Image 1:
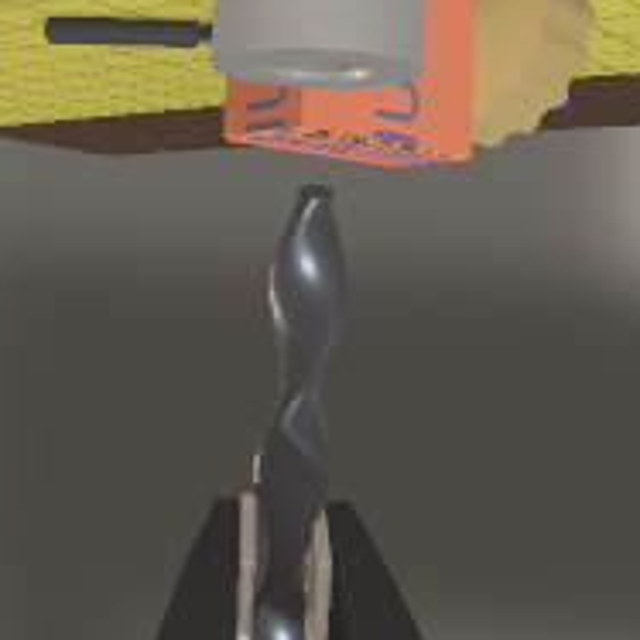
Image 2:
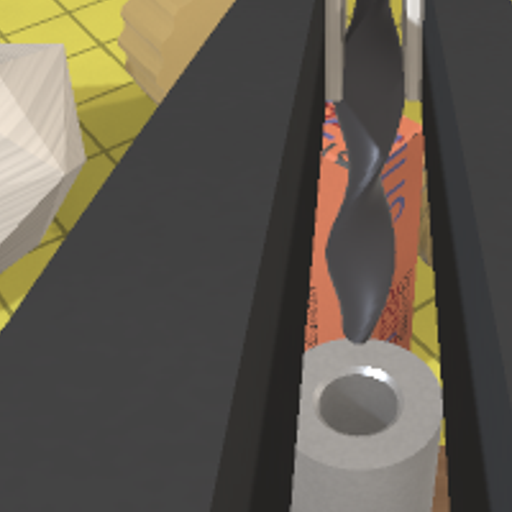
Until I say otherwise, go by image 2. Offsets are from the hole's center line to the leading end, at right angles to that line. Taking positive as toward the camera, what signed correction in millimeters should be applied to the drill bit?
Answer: +1.8 mm

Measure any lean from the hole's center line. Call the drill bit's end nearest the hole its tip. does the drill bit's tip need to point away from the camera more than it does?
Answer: yes

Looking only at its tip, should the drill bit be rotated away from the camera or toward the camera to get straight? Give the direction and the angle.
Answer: Away from the camera, 17°

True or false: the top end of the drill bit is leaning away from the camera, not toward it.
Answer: True
